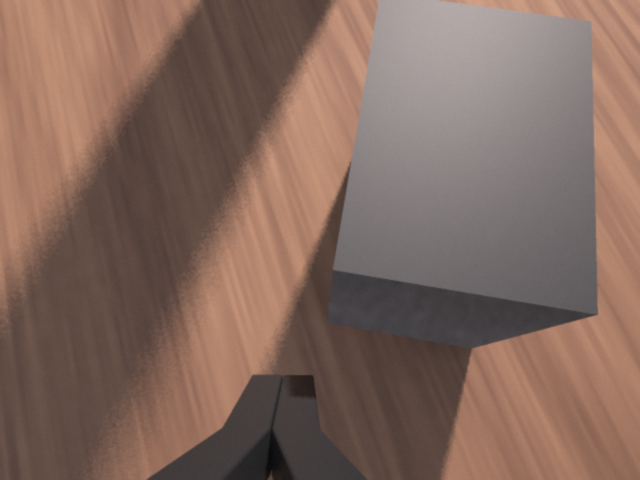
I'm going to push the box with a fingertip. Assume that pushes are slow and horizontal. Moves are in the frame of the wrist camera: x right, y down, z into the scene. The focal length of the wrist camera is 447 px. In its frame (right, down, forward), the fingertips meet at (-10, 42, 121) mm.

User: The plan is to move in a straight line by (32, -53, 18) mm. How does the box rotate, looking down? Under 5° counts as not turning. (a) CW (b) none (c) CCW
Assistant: a

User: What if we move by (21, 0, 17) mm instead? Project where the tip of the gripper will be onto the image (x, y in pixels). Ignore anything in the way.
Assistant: (354, 375)
